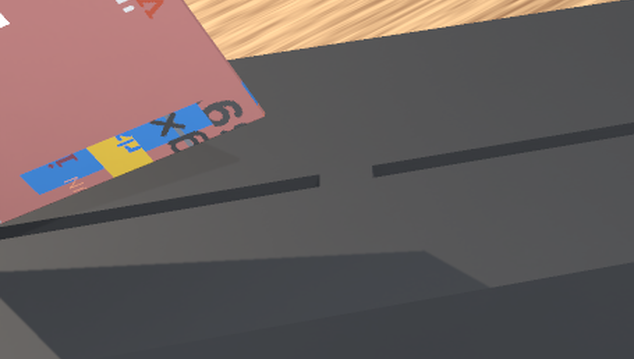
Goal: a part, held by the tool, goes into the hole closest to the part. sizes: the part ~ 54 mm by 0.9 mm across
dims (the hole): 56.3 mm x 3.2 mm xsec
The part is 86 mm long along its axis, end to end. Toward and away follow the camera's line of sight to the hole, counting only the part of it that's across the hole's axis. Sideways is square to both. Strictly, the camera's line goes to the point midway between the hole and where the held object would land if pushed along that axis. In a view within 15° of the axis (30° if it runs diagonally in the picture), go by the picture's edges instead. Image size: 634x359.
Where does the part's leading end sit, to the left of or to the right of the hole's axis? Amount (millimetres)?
left, 3.4 mm

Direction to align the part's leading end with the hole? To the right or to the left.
right

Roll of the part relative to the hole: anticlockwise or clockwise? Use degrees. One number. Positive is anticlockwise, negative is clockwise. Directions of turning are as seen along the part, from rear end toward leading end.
1

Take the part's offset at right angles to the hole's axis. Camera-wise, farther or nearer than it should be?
Nearer

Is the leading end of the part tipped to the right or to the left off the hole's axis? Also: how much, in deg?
right, 13°

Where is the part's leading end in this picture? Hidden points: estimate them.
x=104, y=180

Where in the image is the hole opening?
x=145, y=209

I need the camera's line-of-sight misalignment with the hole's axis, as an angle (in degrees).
53°

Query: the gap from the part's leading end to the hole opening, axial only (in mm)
10.7 mm

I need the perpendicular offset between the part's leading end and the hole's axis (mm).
5.1 mm
